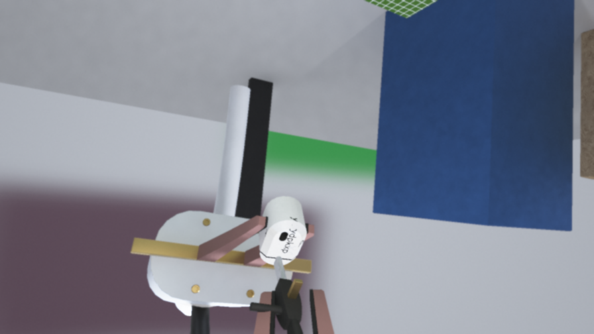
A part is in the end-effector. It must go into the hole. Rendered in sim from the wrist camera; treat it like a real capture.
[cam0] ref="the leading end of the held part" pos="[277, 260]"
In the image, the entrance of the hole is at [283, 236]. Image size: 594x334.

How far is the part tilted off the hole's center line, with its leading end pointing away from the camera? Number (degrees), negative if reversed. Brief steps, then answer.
If it were straight, the part would be seen about 51° from end-on
It's seen about 40° from end-on
Its back end leans 51 - 40 = 11° closer to the camera, so its leading end points farther from the camera
=> 11
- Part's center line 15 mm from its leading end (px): [284, 292]
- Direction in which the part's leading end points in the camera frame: [-0.20, -0.40, 0.90]
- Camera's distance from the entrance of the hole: 13.2 cm
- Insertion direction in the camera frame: [-0.12, -0.58, 0.80]
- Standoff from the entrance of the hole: 11.8 mm
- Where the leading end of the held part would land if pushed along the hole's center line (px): [274, 235]
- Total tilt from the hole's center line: 13°
